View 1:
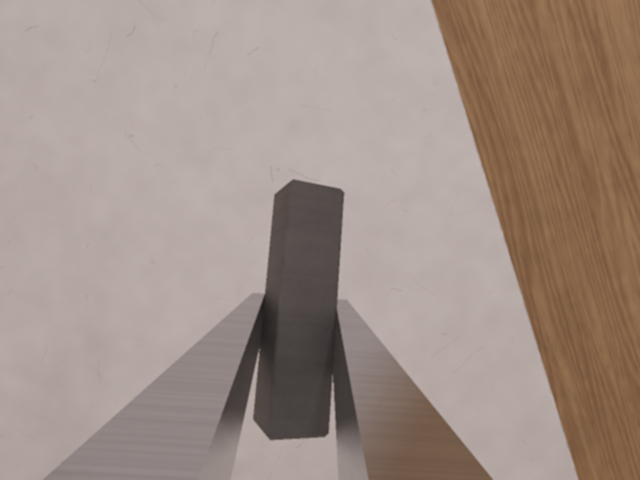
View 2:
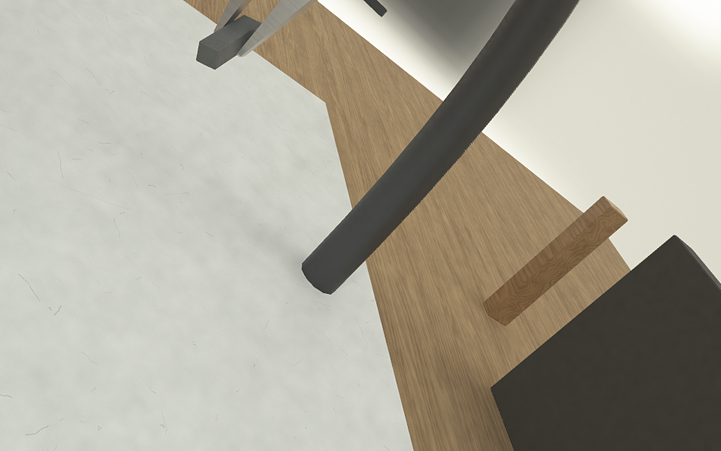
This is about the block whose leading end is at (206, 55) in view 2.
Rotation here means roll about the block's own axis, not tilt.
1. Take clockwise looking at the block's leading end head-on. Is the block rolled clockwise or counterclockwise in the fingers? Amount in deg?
20° counterclockwise
